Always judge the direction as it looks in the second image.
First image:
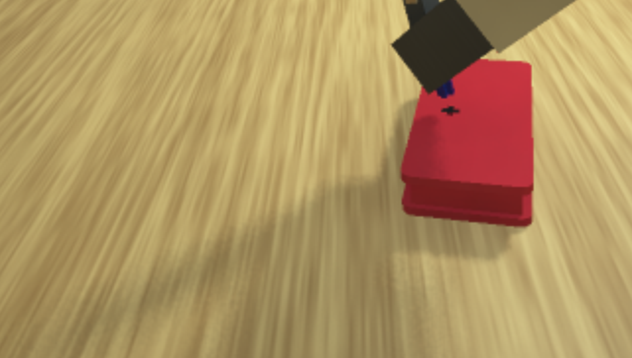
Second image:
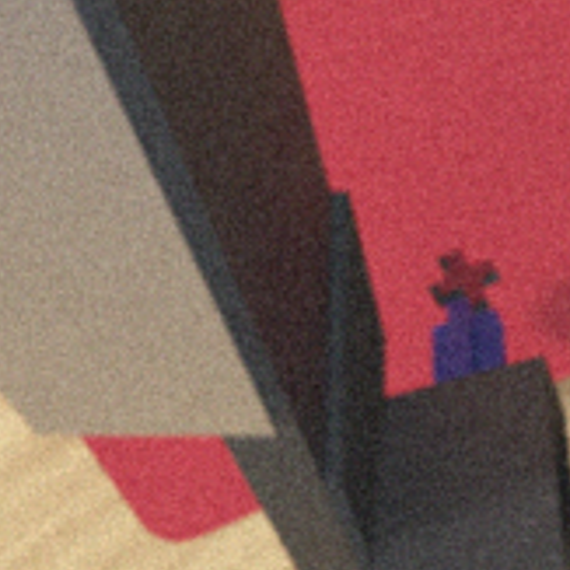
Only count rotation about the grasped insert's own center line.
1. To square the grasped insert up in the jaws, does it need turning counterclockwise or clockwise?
Clockwise
